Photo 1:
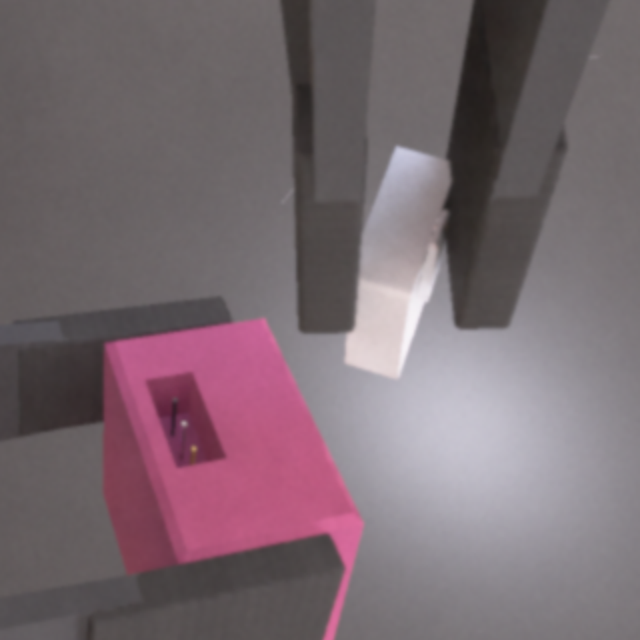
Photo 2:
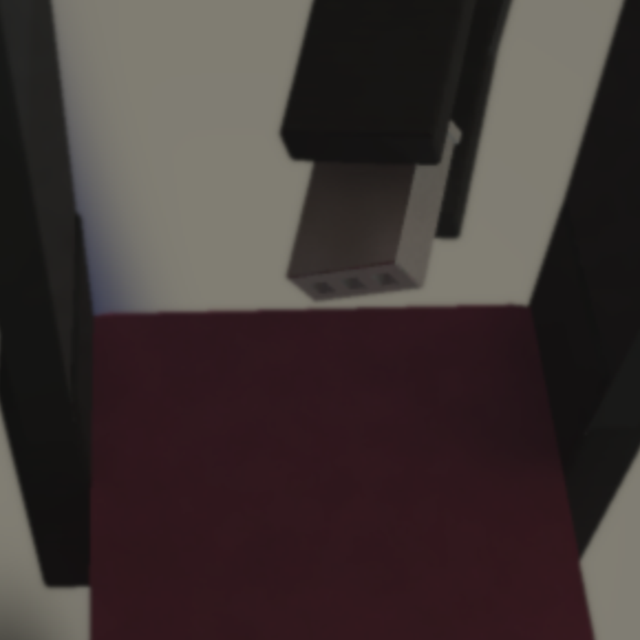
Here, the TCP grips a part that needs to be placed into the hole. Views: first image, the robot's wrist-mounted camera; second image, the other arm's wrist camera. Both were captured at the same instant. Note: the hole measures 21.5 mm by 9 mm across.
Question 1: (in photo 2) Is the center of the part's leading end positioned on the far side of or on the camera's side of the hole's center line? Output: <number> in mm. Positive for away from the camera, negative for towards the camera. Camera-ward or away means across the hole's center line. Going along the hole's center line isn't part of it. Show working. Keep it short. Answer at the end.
Photo 2: leading end at (352, 283), hole at (284, 345)
Photo 1: leading end at (391, 315), hole at (184, 418)
Let g be the gap along the axis, d the offset away from photo 2's camera, and s the offset to the right in photo 2
s ≈ 10.4 mm
In photo 2 it looks 8.8 mm out along the axis: 0.81 g - 0.59 d + 0.02 s = 8.8
In photo 1 it looks 31.1 mm across the axis (right is positive): 0.98 d + 0.2 s = 31.1
Solving: g = 32.2 mm, d = 29.6 mm
Answer: 29.6

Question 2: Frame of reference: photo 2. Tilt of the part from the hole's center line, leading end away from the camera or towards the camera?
away

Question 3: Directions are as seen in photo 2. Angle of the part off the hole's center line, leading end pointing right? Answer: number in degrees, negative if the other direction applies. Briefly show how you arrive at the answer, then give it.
Leading end at (352, 283)
20 mm back along its center line: (377, 173)
If it were straight, that would be at (342, 188)
The difference has a component of 35.9 px right
At about 6.14 px/mm, that's 35.9 / 6.14 = 5.8 mm
Its back end leans asin(5.8 / 20) = 17° that way, so its leading end points left
Answer: -17

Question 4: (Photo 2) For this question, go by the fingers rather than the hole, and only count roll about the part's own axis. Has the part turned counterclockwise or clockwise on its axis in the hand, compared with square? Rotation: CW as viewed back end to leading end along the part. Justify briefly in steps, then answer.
Across its leading end, its midline runs from (300, 290) to (409, 275)
Square in the fingers, that would run from (290, 279) to (417, 288)
So it's rolled about 21° clockwise
Answer: clockwise

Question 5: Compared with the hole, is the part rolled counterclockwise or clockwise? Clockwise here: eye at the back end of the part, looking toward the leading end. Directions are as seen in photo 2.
clockwise
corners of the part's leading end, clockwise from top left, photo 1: (385, 255), (435, 269), (397, 380), (345, 364)
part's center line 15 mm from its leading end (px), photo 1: (397, 267)
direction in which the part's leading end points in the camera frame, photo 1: [-0.02, 0.48, 0.88]
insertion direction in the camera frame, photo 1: [-0.14, 0.74, 0.66]
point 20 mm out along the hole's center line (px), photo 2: (274, 223)
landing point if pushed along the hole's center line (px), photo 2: (372, 457)
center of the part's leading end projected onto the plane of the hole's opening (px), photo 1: (358, 448)

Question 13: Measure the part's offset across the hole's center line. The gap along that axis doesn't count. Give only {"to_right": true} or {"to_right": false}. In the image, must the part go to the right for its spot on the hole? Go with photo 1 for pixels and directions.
{"to_right": false}

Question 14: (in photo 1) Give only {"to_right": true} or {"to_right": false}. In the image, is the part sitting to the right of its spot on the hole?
{"to_right": true}

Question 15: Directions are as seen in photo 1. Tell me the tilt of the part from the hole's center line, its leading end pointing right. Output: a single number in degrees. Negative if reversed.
5
